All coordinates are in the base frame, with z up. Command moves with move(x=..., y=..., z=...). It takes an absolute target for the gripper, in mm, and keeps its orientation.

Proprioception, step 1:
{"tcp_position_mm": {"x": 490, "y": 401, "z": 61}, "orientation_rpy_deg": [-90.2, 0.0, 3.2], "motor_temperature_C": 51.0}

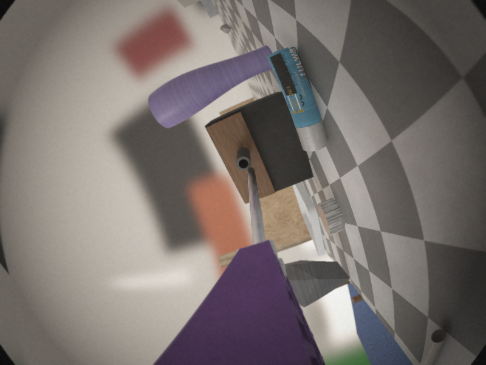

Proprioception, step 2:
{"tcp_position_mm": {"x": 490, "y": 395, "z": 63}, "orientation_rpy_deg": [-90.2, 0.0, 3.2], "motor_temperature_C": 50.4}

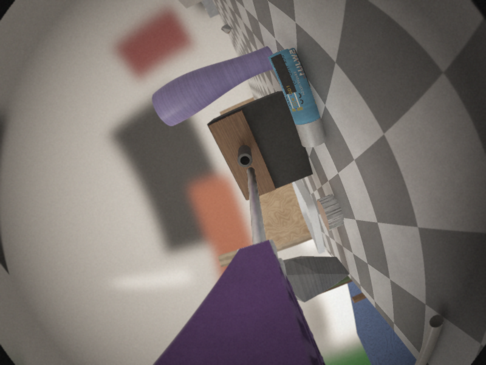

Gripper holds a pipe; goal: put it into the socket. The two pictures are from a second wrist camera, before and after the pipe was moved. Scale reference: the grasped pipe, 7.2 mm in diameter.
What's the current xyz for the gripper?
{"x": 490, "y": 395, "z": 63}
